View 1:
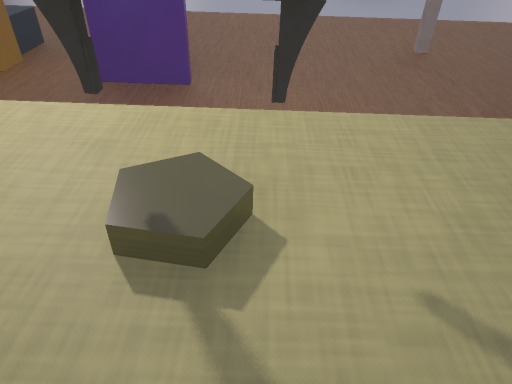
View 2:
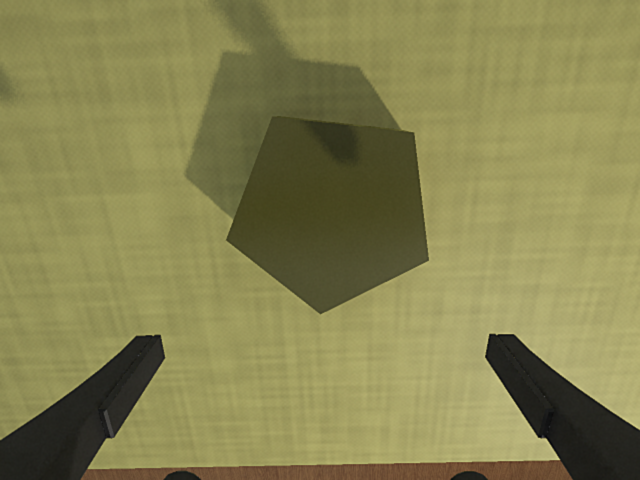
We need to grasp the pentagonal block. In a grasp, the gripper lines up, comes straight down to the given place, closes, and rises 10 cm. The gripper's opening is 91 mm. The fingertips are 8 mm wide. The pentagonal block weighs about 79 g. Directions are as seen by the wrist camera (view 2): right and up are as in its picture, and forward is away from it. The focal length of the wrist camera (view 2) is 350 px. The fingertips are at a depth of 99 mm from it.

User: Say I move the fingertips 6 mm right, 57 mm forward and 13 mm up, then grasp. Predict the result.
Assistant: It slips out as the fingers close.
